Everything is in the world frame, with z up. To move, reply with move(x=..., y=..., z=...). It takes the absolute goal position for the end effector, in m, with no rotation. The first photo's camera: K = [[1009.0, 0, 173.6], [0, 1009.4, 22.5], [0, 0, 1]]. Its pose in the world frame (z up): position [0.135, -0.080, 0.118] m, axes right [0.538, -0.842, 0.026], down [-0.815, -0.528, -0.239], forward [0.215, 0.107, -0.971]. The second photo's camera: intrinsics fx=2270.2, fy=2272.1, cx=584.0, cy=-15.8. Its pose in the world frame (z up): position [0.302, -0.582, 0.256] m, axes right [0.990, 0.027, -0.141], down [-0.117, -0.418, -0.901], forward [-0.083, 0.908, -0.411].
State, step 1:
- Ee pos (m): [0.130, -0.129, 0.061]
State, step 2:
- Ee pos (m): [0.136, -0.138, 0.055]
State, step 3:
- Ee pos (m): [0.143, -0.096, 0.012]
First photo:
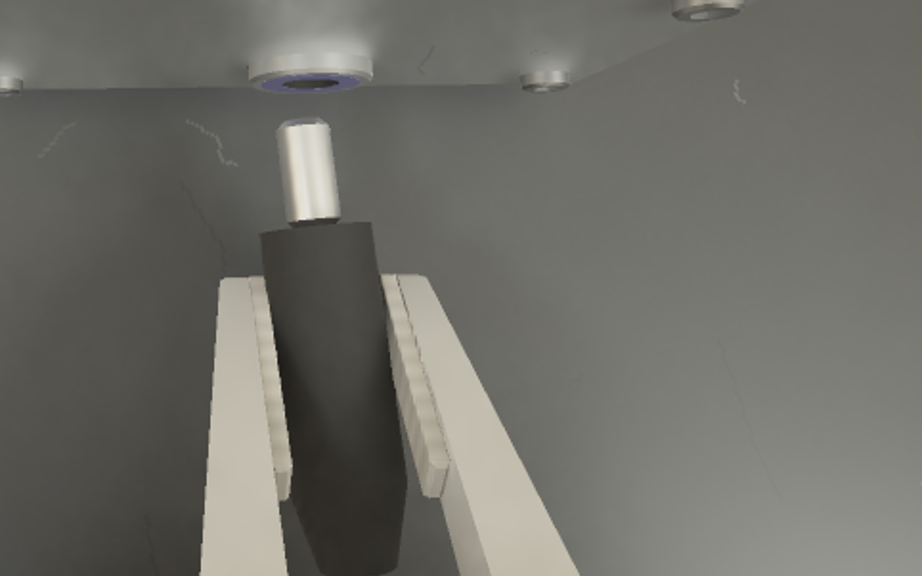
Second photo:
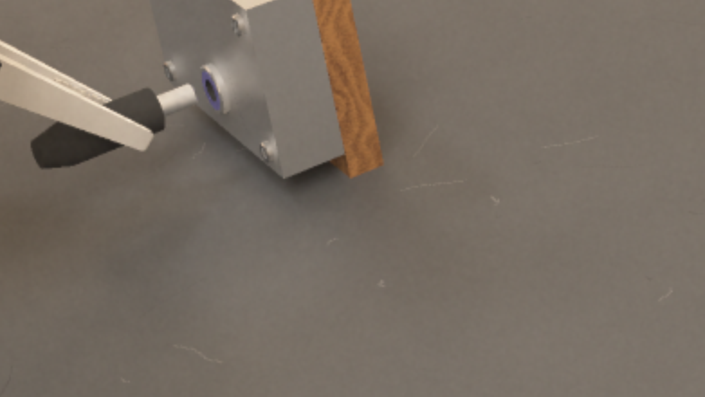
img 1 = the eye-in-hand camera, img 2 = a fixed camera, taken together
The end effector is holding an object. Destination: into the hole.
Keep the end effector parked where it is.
move(x=0.143, y=-0.096, z=0.012)
